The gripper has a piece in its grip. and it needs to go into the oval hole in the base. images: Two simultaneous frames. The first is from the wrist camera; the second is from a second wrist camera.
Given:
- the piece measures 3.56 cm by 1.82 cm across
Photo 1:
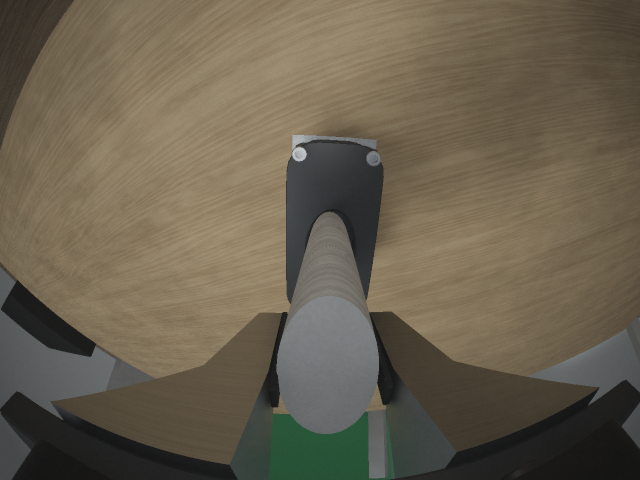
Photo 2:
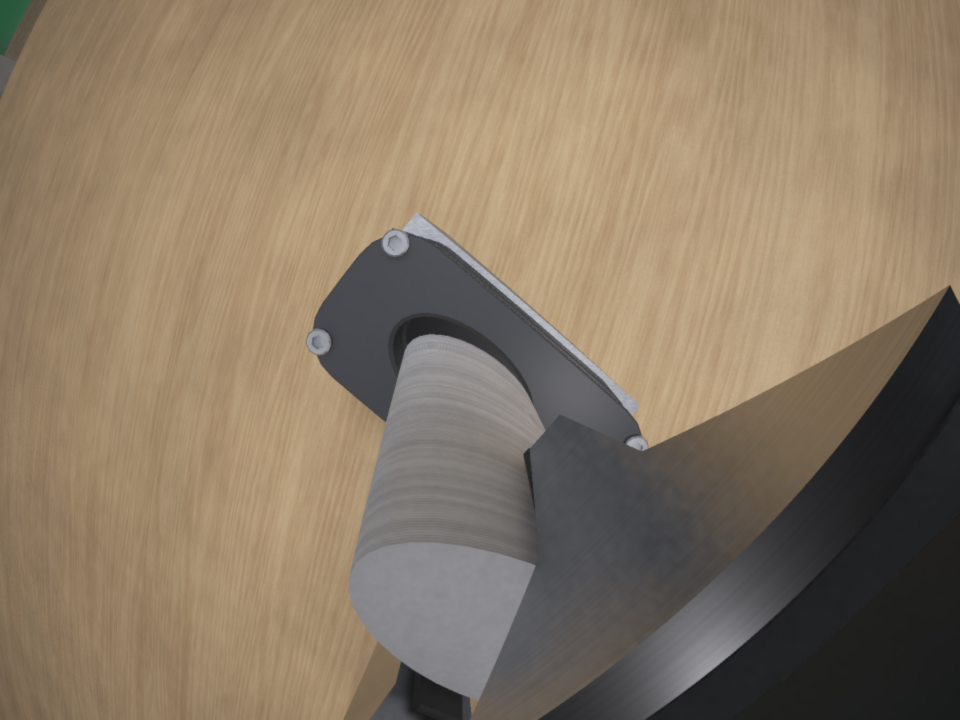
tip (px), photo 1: (328, 251)
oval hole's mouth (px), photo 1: (330, 251)
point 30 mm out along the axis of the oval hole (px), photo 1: (331, 287)
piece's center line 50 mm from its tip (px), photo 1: (328, 307)
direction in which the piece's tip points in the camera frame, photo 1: [0.03, -0.26, 0.97]
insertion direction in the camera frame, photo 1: [0.02, -0.39, 0.92]
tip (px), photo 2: (470, 389)
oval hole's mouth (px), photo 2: (461, 380)
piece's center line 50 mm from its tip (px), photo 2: (490, 501)
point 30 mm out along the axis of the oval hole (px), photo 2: (448, 417)
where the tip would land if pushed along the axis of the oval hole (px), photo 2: (472, 384)
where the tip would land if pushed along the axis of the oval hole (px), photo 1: (328, 246)

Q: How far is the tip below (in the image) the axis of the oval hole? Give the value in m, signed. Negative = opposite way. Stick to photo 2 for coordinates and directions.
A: +0.001

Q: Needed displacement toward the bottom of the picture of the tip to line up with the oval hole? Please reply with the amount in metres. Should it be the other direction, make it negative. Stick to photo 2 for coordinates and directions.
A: -0.001

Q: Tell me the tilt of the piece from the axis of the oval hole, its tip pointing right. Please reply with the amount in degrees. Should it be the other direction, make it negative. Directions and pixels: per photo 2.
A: -7

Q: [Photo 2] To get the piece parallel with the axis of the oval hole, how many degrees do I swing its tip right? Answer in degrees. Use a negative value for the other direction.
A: +7

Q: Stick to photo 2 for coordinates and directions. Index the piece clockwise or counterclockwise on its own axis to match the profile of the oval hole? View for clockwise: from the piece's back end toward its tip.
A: clockwise

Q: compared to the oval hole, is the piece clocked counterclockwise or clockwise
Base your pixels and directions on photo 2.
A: counterclockwise

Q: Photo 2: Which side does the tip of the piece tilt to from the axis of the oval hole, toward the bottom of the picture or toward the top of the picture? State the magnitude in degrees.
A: up, 4°

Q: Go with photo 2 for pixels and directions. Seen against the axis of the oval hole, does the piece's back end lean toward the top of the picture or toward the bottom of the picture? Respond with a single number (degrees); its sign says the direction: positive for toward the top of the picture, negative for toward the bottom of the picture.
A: -4

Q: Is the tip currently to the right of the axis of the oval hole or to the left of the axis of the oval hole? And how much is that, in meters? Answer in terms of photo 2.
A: right, 0.003 m

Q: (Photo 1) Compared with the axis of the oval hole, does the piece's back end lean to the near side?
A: yes

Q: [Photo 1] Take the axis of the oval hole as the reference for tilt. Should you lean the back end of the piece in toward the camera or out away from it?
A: away
